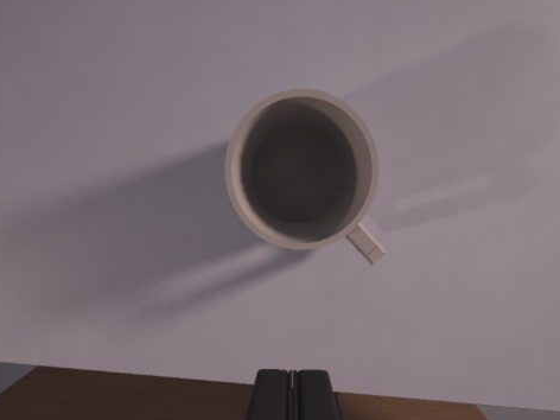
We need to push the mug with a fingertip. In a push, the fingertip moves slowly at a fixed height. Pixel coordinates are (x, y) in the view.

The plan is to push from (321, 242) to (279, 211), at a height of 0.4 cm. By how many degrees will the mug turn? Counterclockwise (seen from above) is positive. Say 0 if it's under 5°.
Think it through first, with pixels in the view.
In the view, it goes mostly left.
The center of mass is at (305, 182).
The push's line passes below the center of mass.
Pushing left, below the center of mass, turns it clockwise.
Answer: -23
